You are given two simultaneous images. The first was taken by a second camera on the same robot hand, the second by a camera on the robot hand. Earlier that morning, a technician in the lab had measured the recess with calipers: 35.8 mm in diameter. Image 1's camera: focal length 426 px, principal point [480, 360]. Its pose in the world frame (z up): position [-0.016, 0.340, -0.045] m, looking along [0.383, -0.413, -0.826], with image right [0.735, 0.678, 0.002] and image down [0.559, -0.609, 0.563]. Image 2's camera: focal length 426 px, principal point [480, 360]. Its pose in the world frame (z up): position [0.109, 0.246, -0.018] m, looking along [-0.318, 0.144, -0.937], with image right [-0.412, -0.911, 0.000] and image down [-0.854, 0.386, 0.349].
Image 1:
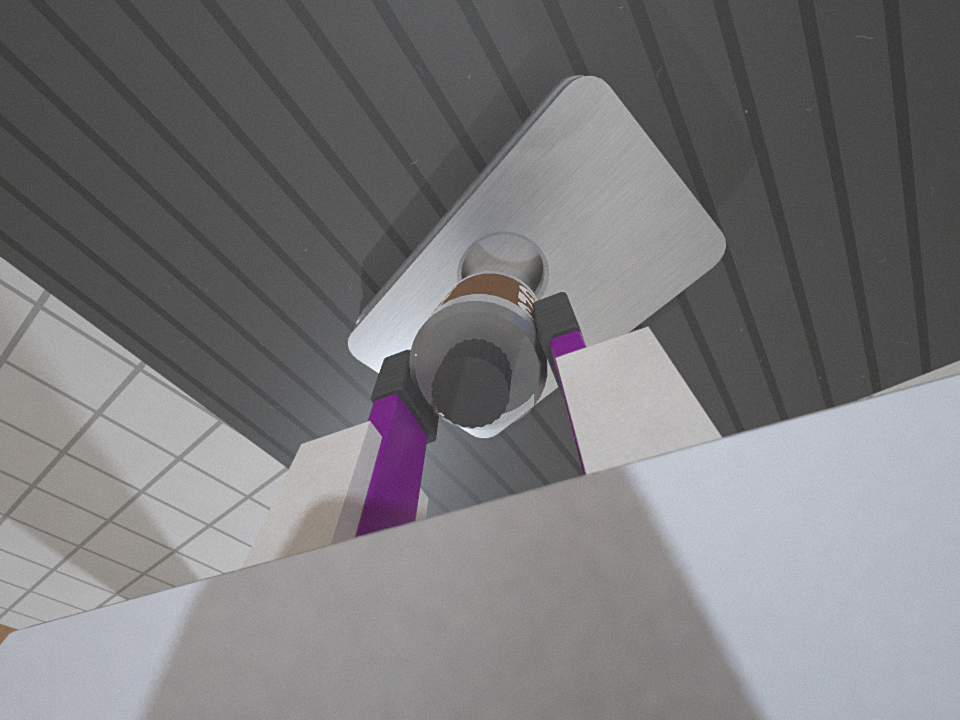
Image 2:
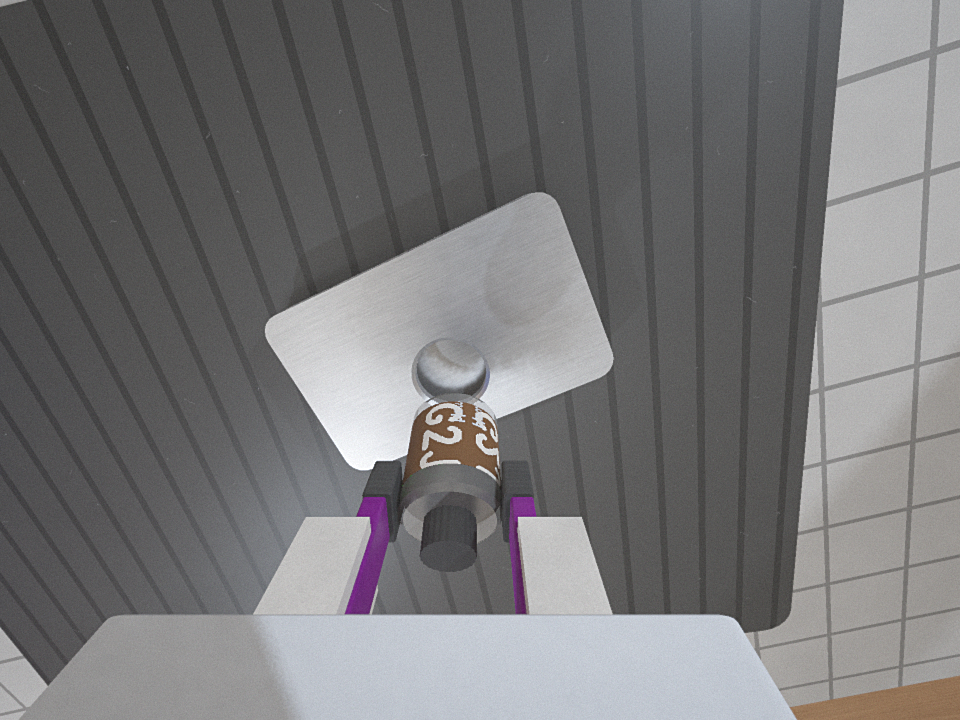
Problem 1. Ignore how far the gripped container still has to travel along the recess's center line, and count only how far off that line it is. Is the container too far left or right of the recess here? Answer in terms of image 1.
left
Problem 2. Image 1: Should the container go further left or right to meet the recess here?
right
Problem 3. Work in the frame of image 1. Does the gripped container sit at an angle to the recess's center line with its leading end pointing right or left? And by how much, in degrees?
right, 5°
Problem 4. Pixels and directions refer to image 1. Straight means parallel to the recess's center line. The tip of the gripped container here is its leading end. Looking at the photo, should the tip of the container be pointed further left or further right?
It should be pointed further left.
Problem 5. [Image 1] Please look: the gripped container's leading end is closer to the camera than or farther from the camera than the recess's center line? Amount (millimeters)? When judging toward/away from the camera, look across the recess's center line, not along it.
closer, 2.6 mm
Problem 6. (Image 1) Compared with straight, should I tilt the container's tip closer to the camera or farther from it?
Closer to the camera.
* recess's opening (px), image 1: [502, 277]
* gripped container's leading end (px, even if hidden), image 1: [491, 320]
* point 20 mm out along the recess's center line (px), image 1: [505, 298]
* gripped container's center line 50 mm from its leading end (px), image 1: [474, 378]
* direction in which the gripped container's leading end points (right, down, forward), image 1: [0.11, -0.36, 0.93]
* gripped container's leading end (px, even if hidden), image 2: [455, 422]
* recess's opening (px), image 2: [450, 374]
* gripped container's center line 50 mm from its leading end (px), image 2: [449, 531]
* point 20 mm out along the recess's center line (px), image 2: [447, 391]
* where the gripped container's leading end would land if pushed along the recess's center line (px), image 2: [459, 382]
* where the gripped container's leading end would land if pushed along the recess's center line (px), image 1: [489, 273]
